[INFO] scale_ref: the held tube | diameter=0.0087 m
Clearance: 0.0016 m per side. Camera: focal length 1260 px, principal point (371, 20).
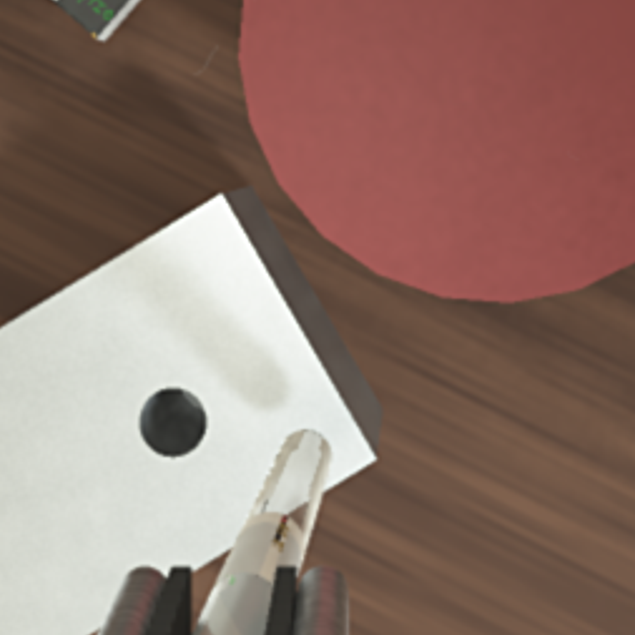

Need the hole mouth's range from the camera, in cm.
23.1 cm
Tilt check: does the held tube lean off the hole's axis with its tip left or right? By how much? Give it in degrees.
0.9 degrees right
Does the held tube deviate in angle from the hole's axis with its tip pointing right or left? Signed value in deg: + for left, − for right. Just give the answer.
-0.9
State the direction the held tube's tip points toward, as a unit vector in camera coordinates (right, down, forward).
[0.06, 0.06, 1.00]
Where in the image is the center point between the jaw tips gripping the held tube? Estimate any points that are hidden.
(234, 629)
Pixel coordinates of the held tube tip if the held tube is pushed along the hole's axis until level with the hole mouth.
(313, 436)
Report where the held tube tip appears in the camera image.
(306, 455)
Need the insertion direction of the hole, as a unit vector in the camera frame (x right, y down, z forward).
[0.04, 0.09, 0.99]
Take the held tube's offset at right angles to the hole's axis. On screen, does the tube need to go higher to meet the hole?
Yes
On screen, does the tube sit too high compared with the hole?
No
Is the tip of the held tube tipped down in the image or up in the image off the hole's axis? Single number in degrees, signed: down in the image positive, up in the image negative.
-1.5
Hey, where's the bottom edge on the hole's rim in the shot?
(172, 457)
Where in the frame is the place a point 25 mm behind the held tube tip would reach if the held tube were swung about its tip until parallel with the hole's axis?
(290, 499)
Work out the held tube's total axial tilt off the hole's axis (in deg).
1.8
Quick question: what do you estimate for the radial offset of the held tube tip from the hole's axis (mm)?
24
